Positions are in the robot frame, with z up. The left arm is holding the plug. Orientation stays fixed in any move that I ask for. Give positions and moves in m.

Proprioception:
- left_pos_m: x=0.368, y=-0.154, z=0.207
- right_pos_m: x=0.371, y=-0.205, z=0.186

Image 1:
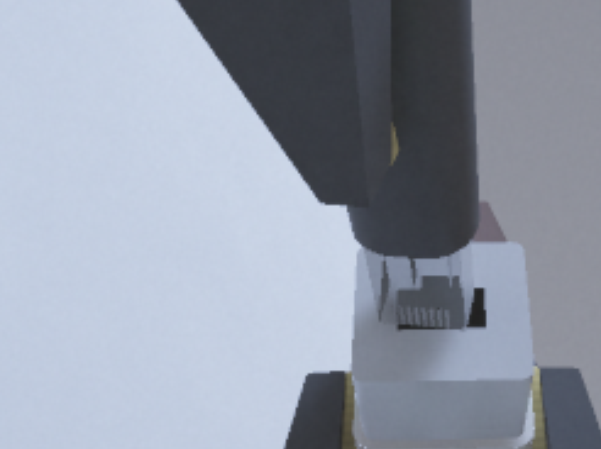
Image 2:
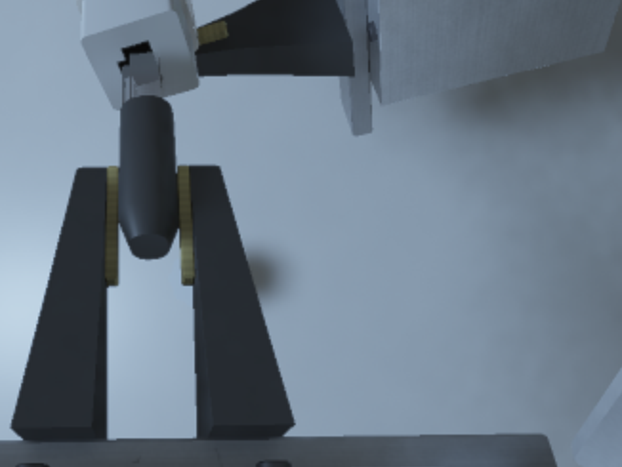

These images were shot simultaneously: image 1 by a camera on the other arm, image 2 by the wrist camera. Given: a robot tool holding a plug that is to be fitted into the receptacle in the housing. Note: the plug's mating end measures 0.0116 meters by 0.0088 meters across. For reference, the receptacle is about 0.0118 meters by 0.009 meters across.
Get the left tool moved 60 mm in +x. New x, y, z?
x=0.428, y=-0.154, z=0.207
